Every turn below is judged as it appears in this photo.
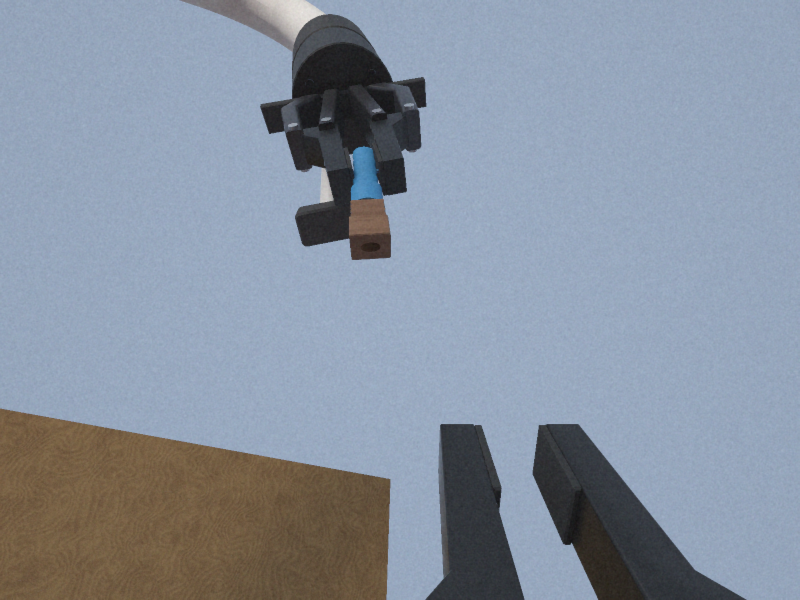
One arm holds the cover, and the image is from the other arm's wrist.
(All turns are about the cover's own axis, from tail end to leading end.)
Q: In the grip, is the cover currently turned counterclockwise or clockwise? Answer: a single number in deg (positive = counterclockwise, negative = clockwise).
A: -6
